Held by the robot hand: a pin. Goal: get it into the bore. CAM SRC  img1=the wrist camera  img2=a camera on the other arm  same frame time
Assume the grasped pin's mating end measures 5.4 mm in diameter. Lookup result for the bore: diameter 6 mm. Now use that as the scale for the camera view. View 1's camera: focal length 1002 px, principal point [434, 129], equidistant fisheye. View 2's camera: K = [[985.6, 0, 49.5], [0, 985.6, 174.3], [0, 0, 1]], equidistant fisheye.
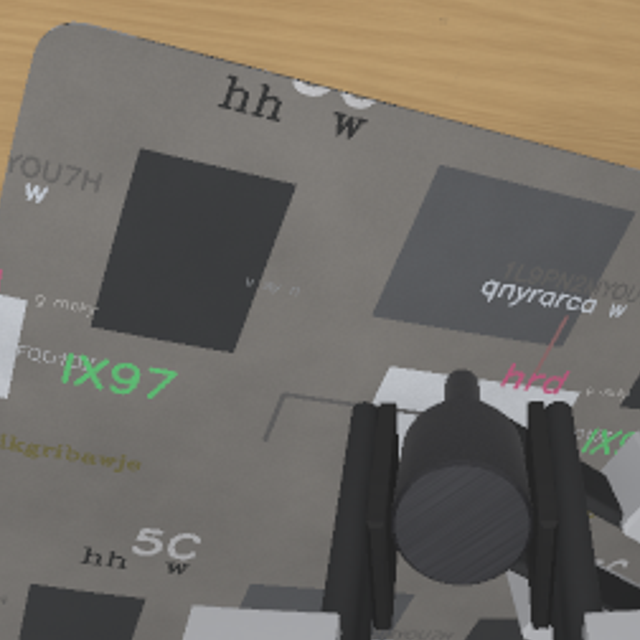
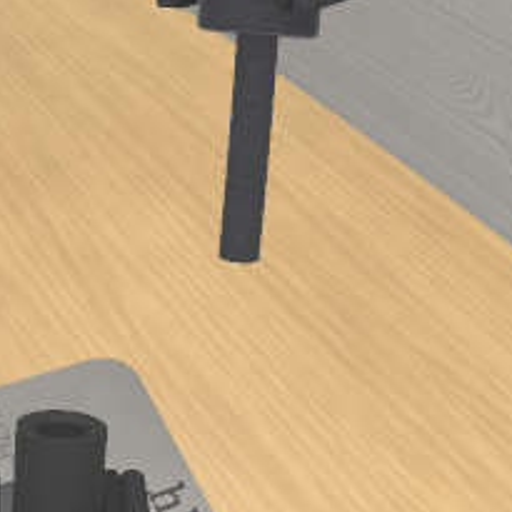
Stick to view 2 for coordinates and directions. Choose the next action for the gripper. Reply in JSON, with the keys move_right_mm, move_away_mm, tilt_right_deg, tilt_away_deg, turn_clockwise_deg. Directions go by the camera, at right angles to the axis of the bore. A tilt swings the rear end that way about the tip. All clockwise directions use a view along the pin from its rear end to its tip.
{"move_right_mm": -19.6, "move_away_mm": -22.6, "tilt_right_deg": 0, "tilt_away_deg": 0, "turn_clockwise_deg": 0}
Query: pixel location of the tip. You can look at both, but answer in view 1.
[462, 384]
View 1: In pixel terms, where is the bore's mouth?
[475, 511]
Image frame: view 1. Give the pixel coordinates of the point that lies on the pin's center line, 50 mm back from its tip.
[462, 523]
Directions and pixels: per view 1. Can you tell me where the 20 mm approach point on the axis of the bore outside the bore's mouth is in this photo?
[475, 563]
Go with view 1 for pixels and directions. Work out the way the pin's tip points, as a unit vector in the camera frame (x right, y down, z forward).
[0.03, -0.06, 1.00]
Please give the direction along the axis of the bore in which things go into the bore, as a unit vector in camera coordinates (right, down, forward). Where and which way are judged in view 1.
[0.03, -0.06, 1.00]
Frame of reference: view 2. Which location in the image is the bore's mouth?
[61, 426]
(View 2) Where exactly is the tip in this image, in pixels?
[238, 259]
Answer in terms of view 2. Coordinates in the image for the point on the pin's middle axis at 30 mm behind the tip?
[258, 27]
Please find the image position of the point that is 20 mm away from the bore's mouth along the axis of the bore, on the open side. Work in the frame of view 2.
[72, 253]
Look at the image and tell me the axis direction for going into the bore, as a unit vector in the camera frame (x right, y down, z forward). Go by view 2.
[-0.06, 0.99, 0.13]
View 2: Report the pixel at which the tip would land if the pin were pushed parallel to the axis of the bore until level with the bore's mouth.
[226, 376]
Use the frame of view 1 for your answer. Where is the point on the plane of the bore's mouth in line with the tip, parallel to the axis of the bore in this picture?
[462, 355]
